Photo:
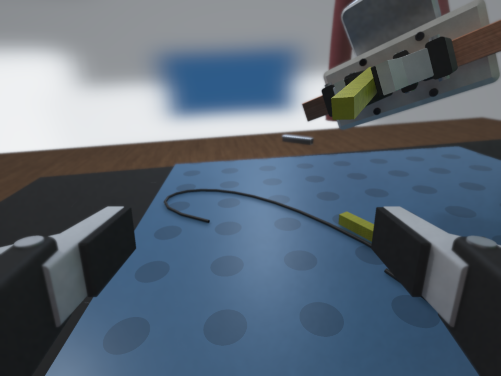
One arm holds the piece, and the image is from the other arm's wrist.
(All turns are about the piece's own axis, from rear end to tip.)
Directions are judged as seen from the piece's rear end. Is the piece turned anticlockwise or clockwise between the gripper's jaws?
Anticlockwise
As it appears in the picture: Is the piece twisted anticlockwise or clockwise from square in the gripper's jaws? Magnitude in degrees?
Clockwise, 18 degrees
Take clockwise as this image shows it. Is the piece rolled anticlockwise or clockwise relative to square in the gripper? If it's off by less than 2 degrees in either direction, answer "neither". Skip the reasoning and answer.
Clockwise
